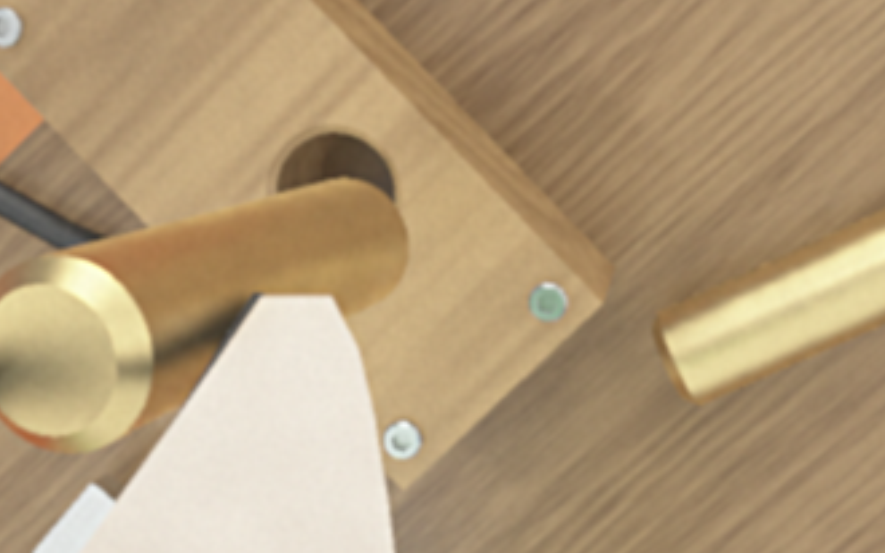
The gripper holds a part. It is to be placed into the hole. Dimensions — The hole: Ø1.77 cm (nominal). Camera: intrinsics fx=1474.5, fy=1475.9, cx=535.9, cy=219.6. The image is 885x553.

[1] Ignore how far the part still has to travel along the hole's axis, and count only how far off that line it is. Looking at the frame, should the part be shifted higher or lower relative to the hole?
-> Higher
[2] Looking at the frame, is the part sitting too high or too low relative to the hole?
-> Too low
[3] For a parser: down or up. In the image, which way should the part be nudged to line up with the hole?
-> up
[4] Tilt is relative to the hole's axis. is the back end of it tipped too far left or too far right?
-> left
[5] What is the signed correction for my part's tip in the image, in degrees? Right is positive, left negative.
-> -7°
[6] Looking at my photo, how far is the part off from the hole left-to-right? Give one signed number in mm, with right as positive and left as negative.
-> +9 mm
